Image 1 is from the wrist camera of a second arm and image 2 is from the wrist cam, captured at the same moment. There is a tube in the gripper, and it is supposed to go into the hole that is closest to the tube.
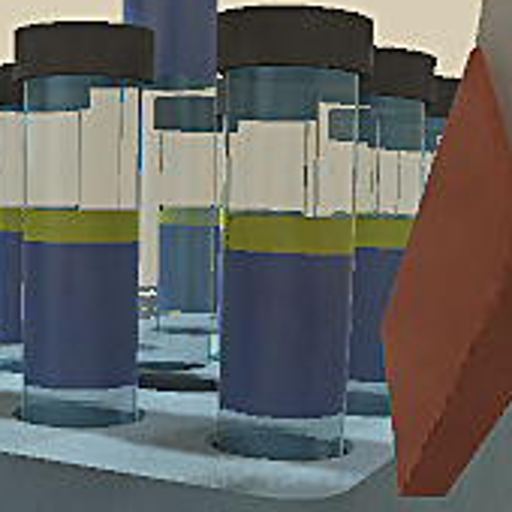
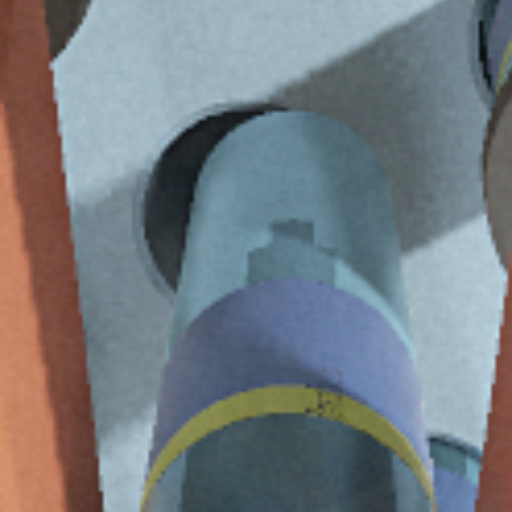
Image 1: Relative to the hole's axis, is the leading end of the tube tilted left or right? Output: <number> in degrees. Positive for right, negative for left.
+0.1

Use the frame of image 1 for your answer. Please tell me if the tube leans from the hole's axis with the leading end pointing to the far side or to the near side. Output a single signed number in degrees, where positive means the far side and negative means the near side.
-3.2

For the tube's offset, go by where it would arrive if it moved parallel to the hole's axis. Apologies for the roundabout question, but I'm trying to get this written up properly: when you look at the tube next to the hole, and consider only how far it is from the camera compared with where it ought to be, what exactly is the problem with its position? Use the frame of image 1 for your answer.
It's too far from the camera

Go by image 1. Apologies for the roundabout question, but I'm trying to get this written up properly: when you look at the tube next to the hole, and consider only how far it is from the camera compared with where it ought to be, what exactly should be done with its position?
Move it closer to the camera
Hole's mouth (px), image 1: (182, 381)
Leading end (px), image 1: (163, 365)
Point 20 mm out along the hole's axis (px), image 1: (185, 273)
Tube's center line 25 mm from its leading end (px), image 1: (165, 231)
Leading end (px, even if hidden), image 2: (293, 210)
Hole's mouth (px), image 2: (247, 221)
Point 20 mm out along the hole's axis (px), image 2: (230, 276)
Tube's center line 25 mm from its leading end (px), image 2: (291, 291)
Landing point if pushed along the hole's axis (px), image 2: (294, 204)
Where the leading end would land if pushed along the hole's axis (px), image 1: (162, 378)

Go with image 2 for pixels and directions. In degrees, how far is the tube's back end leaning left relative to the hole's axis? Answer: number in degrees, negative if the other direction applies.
-2.7

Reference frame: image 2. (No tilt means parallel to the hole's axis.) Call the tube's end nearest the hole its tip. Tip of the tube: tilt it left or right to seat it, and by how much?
Right by 2.7°

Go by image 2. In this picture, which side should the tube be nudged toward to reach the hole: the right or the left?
It should be nudged toward the left.

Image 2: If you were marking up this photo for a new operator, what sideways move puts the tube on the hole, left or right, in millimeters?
Left, 4.3 mm
